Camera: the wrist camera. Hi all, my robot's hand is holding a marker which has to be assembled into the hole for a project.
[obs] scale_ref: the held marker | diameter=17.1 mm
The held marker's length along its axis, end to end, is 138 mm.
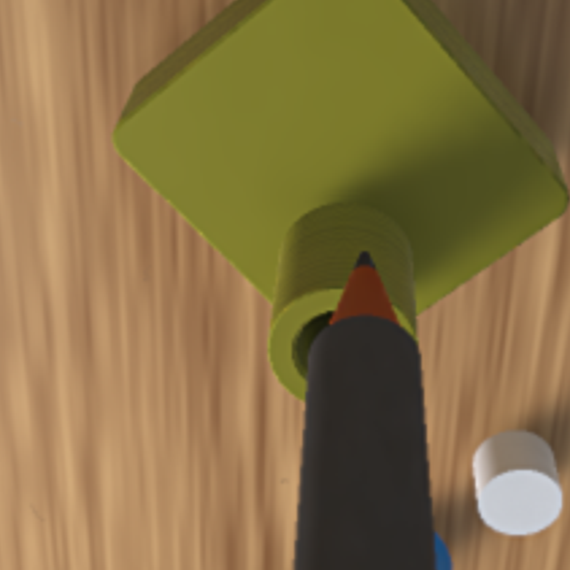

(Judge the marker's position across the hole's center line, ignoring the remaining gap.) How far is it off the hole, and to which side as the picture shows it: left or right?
3.6 mm to the right

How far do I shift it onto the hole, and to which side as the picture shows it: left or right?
3.6 mm to the left

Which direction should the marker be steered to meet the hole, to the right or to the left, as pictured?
It should be steered to the left.

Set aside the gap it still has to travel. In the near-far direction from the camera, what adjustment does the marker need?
Move it farther from the camera.

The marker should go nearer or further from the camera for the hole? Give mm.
Further, 25.5 mm.
